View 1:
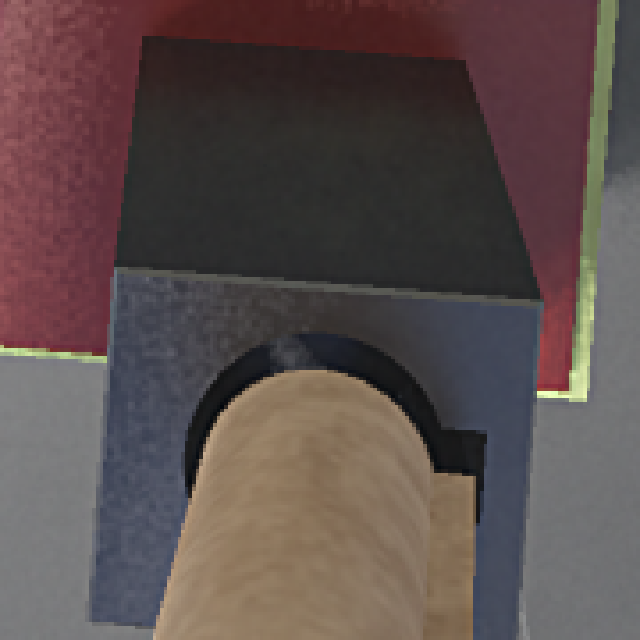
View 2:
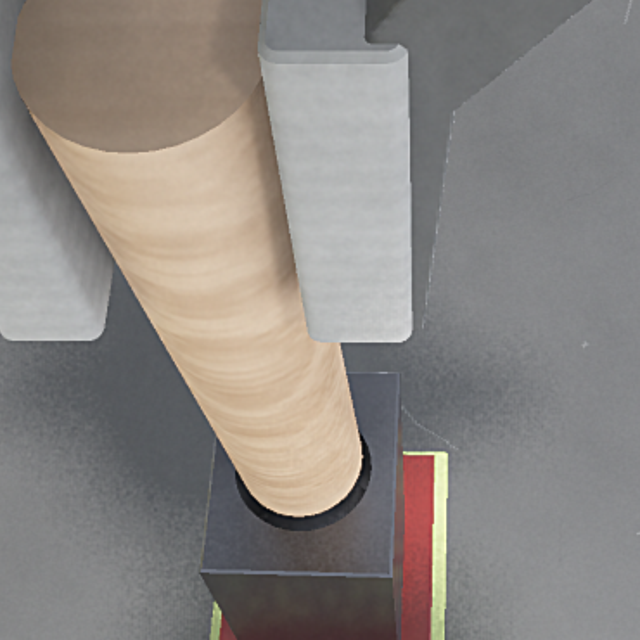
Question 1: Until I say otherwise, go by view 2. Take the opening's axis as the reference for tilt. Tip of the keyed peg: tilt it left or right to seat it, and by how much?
Left by 3°
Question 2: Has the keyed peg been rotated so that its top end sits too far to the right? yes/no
no
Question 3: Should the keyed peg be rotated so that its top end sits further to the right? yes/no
yes
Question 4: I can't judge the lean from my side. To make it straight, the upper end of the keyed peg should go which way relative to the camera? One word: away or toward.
away
